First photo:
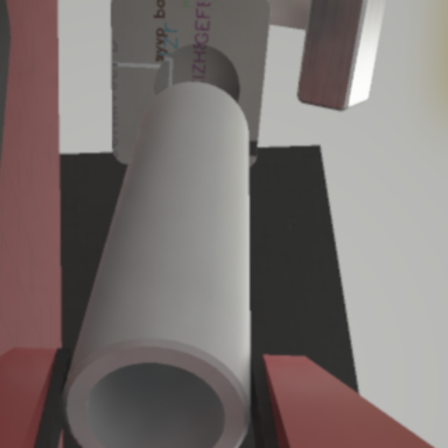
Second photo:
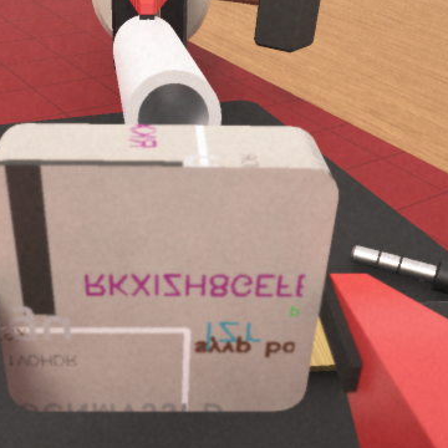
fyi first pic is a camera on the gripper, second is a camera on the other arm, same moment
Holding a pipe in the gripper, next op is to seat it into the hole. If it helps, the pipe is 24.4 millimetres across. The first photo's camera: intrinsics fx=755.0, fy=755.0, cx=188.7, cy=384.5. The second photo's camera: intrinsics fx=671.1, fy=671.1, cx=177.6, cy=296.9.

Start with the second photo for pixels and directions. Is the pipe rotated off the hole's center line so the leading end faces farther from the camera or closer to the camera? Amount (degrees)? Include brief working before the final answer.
Leading end at (173, 119)
50 mm back along its center line: (156, 75)
If it were straight, that would be at (170, 64)
The difference has a component of 10.8 px farther from the camera
At about 3.23 px/mm, that's 10.8 / 3.23 = 3.3 mm
Its tail end leans asin(3.3 / 50) = 4° that way, so its leading end points closer to the camera
Answer: Closer, 4°

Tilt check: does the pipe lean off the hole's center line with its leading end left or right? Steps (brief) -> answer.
Leading end at (173, 119)
50 mm back along its center line: (156, 75)
If it were straight, that would be at (170, 64)
The difference has a component of 14.9 px left
At about 3.18 px/mm, that's 14.9 / 3.18 = 4.7 mm
Its tail end leans asin(4.7 / 50) = 5° that way, so its leading end points right
Answer: Right

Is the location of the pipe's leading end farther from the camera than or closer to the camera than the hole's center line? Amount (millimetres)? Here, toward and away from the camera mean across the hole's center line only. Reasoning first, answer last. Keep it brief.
The second photo: leading end at (173, 119), hole at (148, 236)
The first photo: leading end at (193, 137), hole at (196, 90)
Let g be the gap along the axis, d the offset away from the second photo's camera, and s the offset to the right in the second photo
s ≈ 5.3 mm
In the second photo it looks 29.5 mm out along the axis: 0.49 g - 0.87 d + 0.04 s = 29.5
In the first photo it looks -1.7 mm across the axis (right is positive): -0.99 d + 0.16 s = -1.7
Solving: g = 64.3 mm, d = 2.6 mm
Answer: Farther, 2.6 mm

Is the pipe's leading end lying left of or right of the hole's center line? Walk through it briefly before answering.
Leading end at (173, 119), hole at (148, 236)
Gap along the axis ≈ 64.6 mm
Pushed straight in, it lands at (179, 249)
Its miss has a component of 30.7 px right
Scale that way ≈ 5.83 px/mm
Offset = 30.7 / 5.83 = 5.3 mm
Answer: Right
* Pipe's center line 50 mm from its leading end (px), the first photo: (178, 251)
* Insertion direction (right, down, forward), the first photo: [-0.01, -0.57, 0.82]
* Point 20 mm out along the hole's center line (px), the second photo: (150, 186)
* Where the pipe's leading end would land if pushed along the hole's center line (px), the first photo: (189, 71)
